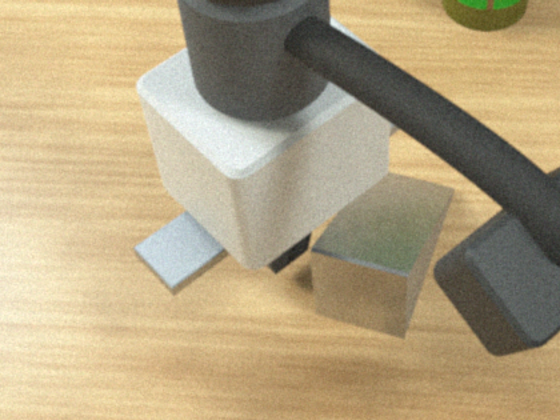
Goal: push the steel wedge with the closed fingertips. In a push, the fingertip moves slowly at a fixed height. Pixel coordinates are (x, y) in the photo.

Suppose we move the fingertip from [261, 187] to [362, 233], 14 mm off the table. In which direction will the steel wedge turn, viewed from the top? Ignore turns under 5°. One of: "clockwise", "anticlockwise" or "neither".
clockwise
